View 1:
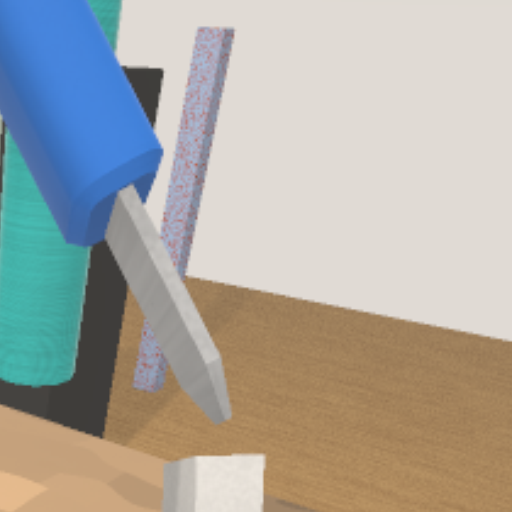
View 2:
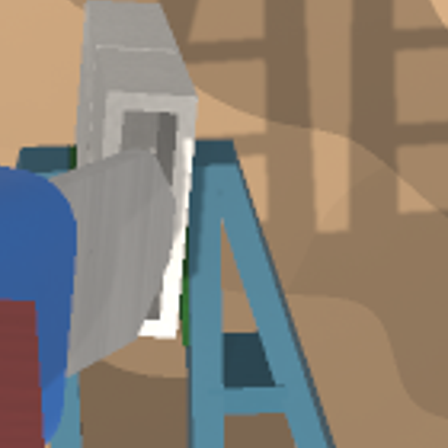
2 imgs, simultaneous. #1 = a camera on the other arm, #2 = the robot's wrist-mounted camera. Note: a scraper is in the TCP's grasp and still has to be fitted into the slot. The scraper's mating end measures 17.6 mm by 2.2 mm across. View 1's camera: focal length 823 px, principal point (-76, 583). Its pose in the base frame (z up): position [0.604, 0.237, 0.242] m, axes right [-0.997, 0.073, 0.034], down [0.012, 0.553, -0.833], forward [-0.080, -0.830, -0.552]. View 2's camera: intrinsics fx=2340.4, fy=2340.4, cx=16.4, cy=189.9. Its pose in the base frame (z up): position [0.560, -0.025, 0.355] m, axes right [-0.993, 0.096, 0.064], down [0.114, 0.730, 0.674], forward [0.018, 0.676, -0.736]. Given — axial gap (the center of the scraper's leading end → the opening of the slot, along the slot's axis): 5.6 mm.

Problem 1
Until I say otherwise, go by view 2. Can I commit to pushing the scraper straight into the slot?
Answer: No. Swing the scraper's rear end 25° right and 11° away from the camera, pivoting on its tip. Shift the scraper 2.1 mm left. Then slide it straight in.
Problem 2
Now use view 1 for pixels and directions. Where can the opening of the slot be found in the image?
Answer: (208, 460)
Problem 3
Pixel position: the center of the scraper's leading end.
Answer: (224, 421)
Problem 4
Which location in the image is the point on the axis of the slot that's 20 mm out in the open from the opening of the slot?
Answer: (212, 320)
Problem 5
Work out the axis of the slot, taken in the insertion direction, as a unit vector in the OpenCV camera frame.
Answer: [0.00, 1.00, 0.10]
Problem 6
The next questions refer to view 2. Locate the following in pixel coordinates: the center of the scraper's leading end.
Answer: (168, 228)
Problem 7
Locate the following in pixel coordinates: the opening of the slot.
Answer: (142, 216)
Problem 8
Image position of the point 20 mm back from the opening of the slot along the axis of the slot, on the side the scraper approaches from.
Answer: (156, 275)
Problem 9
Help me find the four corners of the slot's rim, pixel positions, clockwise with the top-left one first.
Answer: (123, 109), (178, 113), (160, 320), (106, 316)
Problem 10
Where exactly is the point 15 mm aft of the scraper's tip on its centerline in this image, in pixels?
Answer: (102, 259)
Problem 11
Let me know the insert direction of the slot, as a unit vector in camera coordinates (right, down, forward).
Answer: [-0.01, -0.25, 0.97]
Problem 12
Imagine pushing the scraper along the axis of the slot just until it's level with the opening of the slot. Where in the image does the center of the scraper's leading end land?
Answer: (164, 213)
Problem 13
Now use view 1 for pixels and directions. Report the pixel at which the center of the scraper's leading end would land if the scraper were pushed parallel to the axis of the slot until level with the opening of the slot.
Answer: (222, 460)
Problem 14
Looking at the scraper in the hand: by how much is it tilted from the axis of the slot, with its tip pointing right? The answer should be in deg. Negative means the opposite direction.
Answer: 27
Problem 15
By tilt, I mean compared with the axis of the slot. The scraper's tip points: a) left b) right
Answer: b
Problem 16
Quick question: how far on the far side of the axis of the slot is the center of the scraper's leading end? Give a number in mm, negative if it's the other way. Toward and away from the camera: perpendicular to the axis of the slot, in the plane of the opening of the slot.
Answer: 0.9
